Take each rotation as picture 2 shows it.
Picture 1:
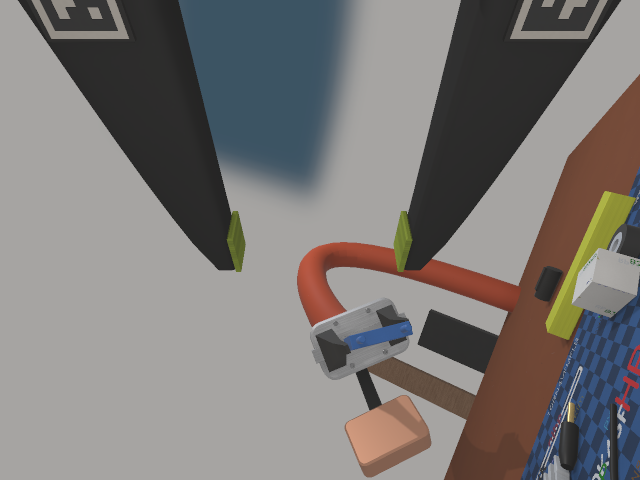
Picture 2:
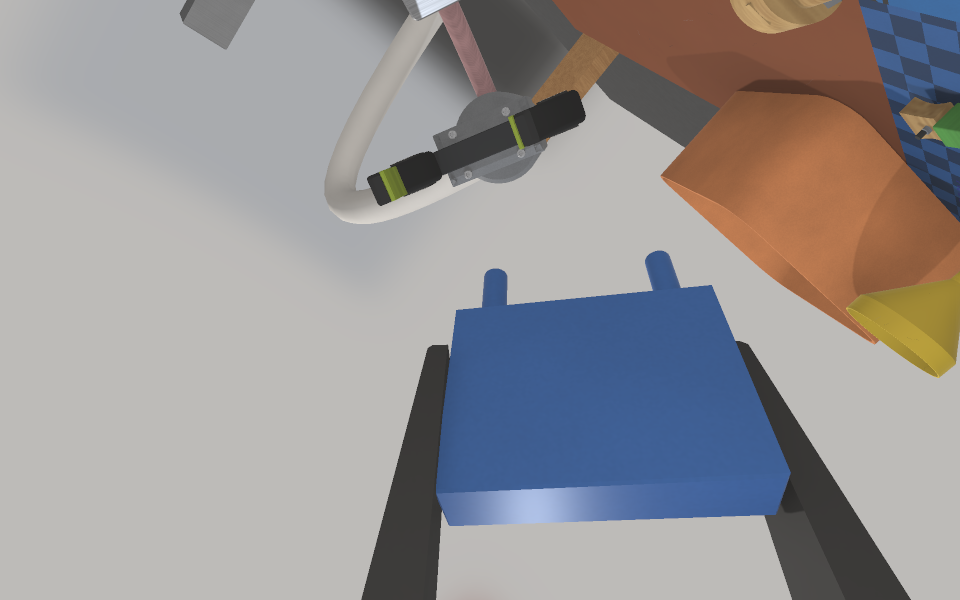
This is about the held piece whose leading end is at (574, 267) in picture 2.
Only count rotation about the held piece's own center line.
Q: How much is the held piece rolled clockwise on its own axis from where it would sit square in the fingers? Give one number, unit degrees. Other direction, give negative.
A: -7.8
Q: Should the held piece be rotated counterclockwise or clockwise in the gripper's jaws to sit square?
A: clockwise
